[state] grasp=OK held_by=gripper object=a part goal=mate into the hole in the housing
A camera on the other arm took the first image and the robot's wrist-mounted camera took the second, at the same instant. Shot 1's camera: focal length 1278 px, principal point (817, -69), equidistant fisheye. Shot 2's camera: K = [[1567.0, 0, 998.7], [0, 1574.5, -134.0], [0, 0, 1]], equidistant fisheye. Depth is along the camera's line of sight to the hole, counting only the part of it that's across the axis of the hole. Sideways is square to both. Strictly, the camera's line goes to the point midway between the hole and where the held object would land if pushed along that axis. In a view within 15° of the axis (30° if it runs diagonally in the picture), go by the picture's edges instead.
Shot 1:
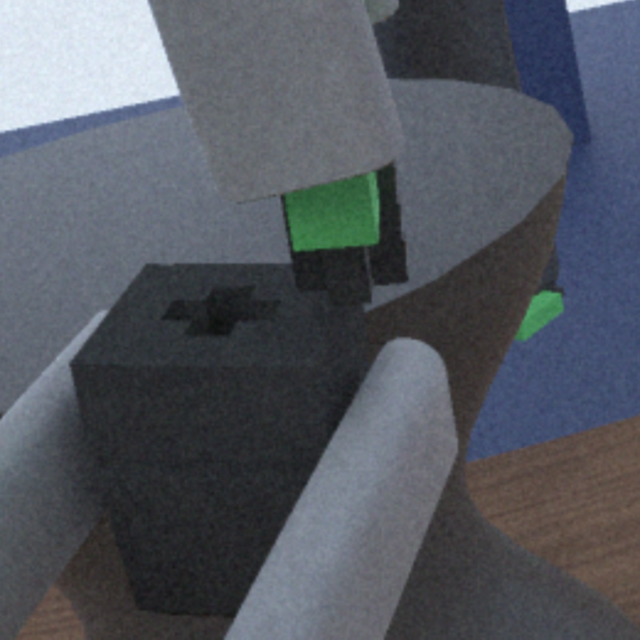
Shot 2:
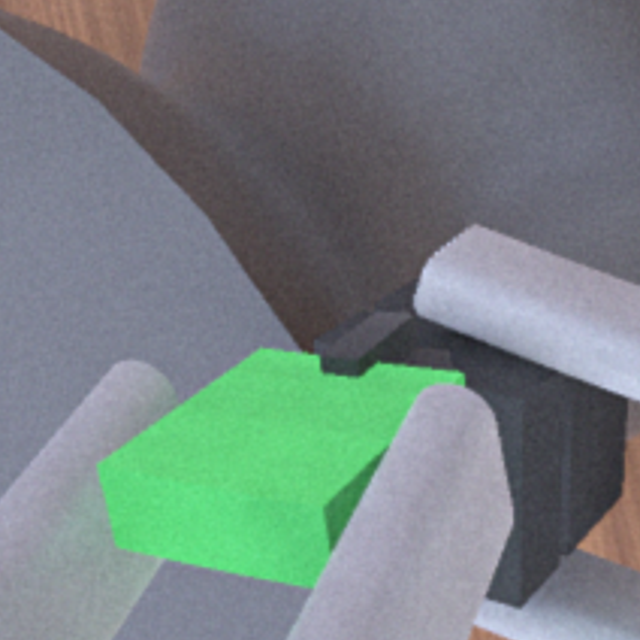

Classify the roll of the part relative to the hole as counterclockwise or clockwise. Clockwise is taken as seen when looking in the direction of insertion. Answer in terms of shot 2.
Counterclockwise
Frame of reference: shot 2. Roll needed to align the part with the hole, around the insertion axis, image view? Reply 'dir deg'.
cw 7
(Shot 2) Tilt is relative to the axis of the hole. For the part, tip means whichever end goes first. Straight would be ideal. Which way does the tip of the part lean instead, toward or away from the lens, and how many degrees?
Away from the lens, 3°
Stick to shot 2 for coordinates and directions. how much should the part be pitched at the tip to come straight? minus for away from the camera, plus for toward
+3°
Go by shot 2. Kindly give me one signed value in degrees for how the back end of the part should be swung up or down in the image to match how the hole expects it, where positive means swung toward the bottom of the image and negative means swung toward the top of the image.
-4°
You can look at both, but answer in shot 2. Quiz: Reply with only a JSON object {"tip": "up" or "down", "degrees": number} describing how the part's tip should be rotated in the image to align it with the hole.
{"tip": "down", "degrees": 4}
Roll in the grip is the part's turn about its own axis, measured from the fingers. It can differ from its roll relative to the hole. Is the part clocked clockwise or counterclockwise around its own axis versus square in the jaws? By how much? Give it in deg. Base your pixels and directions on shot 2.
1° clockwise
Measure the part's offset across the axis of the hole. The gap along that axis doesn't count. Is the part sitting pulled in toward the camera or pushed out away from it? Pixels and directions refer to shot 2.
Pulled in toward the camera, 8.4 mm.
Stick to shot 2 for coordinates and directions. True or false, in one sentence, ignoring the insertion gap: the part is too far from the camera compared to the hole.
False, it is not too far from the camera.
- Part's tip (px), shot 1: (353, 278)
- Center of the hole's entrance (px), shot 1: (220, 310)
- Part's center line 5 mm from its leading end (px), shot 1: (344, 219)
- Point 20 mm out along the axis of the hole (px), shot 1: (183, 58)
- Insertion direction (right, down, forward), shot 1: [0.02, 0.99, 0.15]
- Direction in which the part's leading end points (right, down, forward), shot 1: [0.01, 0.97, 0.23]
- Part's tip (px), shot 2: (403, 363)
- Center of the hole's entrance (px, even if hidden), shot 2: (414, 477)
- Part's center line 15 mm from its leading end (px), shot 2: (311, 443)
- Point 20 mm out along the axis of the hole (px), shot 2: (278, 588)
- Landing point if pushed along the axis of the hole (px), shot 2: (420, 351)
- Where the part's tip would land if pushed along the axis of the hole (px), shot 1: (358, 311)
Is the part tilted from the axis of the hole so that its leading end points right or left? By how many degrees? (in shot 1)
2° right
